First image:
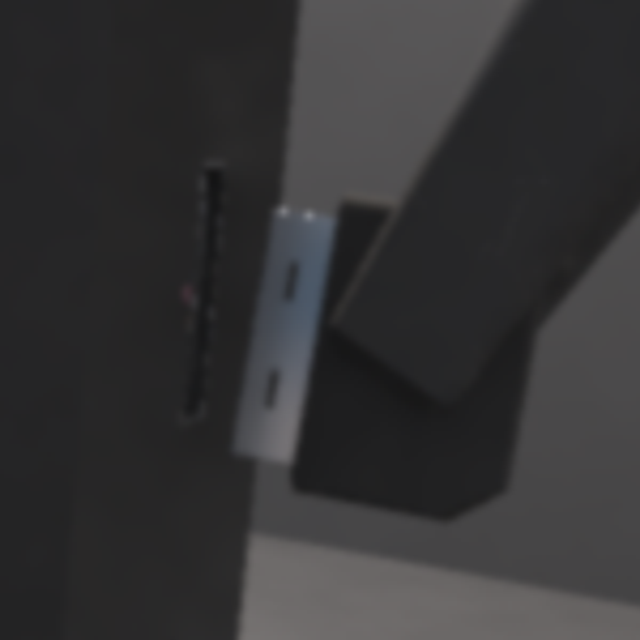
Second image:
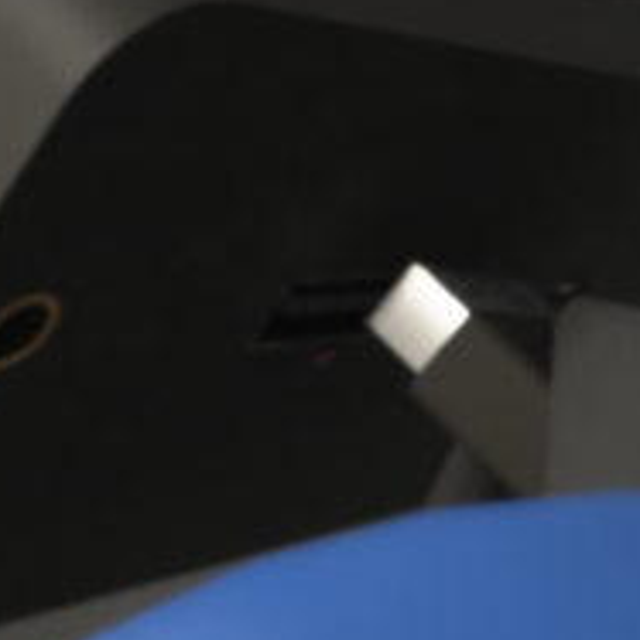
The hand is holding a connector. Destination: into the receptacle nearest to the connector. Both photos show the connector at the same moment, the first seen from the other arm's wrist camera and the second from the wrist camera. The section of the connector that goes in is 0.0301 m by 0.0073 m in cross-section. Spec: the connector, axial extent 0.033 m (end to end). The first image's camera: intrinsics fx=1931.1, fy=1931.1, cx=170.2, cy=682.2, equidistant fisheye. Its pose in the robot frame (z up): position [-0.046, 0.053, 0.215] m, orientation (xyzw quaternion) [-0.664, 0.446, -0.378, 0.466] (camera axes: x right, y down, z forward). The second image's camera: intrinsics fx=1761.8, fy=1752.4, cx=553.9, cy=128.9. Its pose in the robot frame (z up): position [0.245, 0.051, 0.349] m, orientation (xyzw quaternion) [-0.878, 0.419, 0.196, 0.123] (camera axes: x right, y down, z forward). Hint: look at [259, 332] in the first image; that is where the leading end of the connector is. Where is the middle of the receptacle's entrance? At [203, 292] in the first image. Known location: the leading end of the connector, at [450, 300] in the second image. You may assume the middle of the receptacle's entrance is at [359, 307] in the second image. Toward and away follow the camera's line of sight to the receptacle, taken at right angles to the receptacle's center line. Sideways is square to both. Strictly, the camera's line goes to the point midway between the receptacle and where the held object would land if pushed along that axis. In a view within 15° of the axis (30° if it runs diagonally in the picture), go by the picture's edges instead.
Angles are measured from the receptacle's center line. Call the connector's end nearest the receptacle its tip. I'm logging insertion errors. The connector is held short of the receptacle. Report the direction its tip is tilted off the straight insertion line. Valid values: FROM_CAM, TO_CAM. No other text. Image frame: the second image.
TO_CAM

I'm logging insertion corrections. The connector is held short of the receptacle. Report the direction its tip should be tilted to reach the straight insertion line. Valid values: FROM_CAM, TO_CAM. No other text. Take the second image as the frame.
FROM_CAM

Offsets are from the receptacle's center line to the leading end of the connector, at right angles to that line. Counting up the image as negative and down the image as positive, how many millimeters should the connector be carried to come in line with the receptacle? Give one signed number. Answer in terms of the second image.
+7.1 mm

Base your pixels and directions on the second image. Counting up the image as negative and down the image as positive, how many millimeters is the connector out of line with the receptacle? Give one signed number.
-7.1 mm

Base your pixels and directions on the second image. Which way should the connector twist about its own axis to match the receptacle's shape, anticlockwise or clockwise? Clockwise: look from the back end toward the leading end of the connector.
anticlockwise

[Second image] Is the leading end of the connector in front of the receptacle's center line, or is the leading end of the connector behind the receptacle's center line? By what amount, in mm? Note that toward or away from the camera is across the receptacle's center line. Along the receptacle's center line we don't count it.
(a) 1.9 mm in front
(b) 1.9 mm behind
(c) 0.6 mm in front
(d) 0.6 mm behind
b

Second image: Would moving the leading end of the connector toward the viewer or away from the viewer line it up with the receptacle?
toward
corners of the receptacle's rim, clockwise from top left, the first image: [205, 166], [224, 167], [202, 413], [182, 420]
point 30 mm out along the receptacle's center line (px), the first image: [448, 323]
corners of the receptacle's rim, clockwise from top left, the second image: [293, 282], [454, 275], [415, 328], [249, 344]
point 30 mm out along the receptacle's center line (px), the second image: [561, 511]
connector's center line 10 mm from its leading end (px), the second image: [518, 364]
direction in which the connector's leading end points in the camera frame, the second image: [-0.71, -0.62, 0.34]
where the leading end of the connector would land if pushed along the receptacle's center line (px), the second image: [413, 263]
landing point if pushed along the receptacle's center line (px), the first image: [214, 326]

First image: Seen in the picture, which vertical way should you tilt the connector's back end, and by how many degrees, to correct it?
Up, 3°

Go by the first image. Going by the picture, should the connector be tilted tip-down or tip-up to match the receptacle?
tip-down
